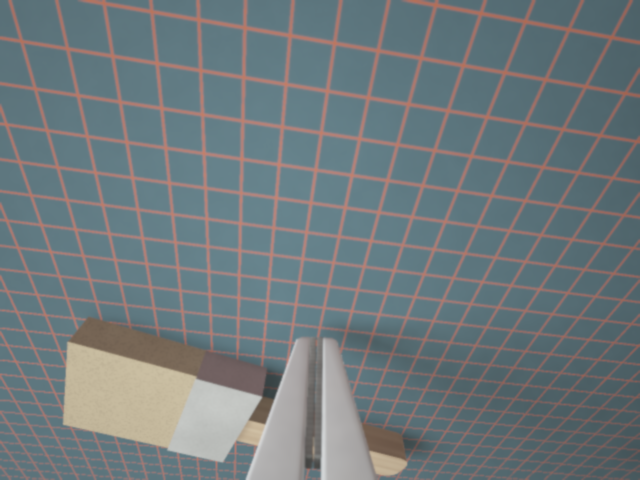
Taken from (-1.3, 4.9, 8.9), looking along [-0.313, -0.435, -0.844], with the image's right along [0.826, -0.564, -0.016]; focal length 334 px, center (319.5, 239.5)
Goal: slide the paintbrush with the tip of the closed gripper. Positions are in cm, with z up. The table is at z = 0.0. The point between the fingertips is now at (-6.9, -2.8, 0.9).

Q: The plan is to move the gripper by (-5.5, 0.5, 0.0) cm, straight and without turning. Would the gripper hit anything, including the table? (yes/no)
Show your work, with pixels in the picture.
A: Path of the gripper's tip: (316, 342) to (196, 387)
Height above the table: 0.9 cm to 0.9 cm
After 3.4 cm, a finger hits the paintbrush at (218, 385).
Answer: yes

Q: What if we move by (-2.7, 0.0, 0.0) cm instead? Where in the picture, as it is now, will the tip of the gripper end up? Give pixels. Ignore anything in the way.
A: (258, 368)

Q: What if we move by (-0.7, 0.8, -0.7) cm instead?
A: (290, 322)

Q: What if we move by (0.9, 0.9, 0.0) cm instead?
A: (323, 318)
